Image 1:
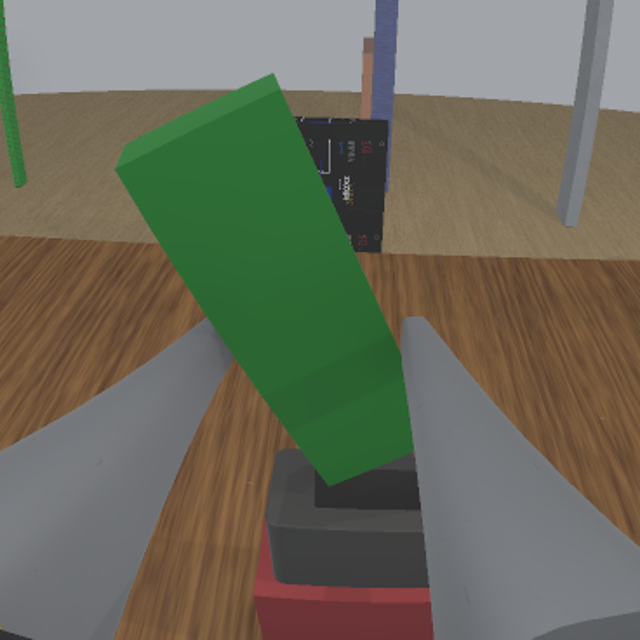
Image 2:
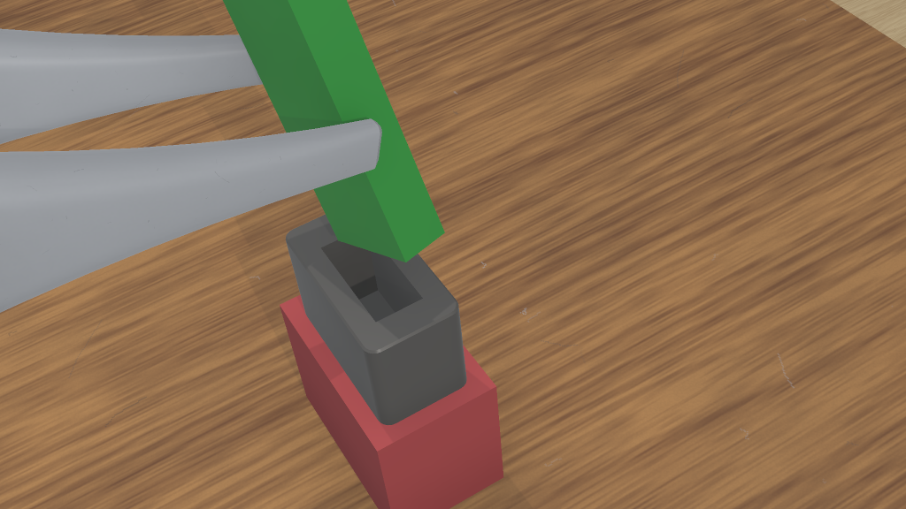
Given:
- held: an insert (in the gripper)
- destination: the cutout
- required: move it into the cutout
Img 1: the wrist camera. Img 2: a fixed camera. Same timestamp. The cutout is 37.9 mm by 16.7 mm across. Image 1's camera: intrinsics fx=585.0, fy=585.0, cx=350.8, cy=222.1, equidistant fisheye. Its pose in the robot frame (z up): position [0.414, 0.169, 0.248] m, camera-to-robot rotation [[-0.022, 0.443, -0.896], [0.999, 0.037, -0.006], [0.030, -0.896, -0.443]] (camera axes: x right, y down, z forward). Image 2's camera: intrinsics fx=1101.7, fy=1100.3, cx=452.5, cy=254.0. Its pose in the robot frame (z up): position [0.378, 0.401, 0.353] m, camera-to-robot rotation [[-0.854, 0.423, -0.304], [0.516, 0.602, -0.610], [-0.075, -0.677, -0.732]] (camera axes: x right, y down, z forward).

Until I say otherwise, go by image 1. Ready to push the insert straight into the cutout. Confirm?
Not yet. Swing the insert's upper end 22° to the right and 7° further from the camera, pivoting on its leading end. Twist it 13° clockwise, as seen from its upper end. Move the insert 1 mm to the left and 8 mm nearer to the camera. Then slide it straight in.
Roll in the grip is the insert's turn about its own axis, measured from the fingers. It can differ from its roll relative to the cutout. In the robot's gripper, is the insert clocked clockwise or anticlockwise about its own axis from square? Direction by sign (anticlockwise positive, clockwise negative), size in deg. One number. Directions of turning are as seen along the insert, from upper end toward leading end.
14
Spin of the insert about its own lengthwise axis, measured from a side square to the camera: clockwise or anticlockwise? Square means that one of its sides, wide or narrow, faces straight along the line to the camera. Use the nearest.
Clockwise
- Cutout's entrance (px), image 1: (371, 488)
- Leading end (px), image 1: (377, 445)
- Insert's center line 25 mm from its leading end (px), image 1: (349, 397)
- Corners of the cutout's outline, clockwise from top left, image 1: (314, 467), (428, 470), (432, 509), (310, 507)
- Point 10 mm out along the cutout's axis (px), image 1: (373, 469)
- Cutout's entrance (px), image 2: (370, 272)
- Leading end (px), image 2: (389, 236)
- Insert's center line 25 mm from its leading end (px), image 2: (359, 168)
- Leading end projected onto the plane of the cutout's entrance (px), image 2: (394, 264)
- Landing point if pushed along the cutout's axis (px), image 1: (375, 470)
